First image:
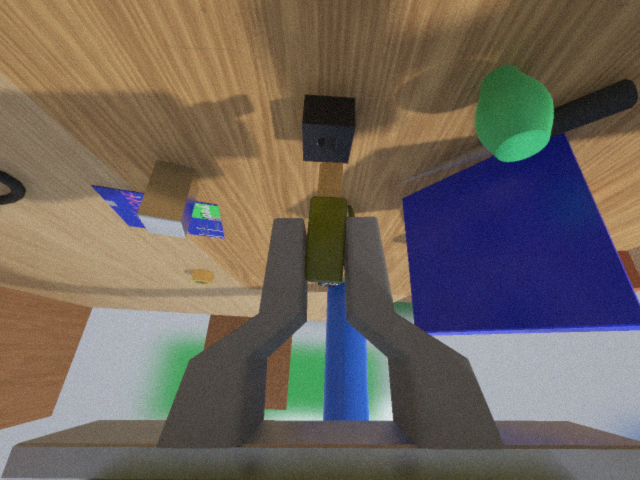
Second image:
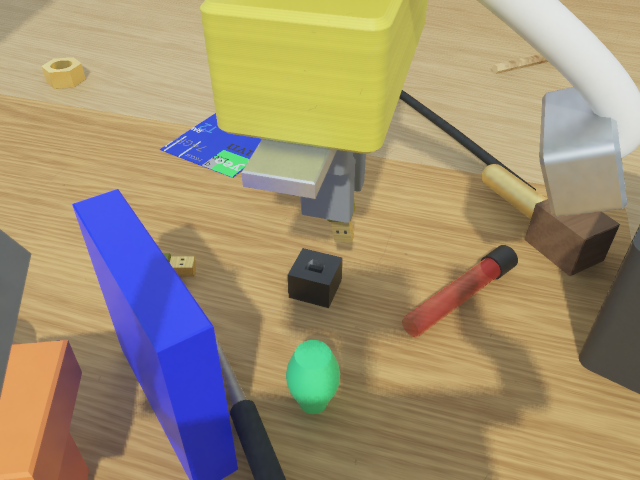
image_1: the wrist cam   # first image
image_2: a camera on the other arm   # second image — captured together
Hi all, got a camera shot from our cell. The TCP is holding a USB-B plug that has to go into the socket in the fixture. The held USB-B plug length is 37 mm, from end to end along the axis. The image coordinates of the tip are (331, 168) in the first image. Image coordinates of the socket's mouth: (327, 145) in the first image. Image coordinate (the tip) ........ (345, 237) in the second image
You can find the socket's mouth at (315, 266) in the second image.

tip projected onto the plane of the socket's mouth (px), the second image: (343, 274)
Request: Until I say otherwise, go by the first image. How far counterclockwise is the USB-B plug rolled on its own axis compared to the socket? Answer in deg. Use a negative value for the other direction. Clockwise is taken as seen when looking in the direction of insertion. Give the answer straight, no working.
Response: 4
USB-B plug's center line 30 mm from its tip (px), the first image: (325, 259)
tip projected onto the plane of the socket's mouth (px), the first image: (333, 116)
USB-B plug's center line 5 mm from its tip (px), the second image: (343, 228)
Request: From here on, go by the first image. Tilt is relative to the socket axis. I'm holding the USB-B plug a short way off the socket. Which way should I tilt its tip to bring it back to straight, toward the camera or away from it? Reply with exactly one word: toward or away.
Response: away
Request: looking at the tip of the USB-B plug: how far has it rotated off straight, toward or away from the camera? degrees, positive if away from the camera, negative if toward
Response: -10°
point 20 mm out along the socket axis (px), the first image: (325, 186)
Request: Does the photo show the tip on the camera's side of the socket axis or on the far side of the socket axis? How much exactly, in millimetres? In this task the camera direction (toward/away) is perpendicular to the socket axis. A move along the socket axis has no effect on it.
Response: camera's side, 14.4 mm
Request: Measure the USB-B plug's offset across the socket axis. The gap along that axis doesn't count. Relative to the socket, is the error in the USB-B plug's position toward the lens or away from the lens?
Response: Toward the lens
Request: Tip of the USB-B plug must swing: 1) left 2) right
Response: 1
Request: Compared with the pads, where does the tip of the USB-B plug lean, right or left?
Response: right
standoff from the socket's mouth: 23.1 mm
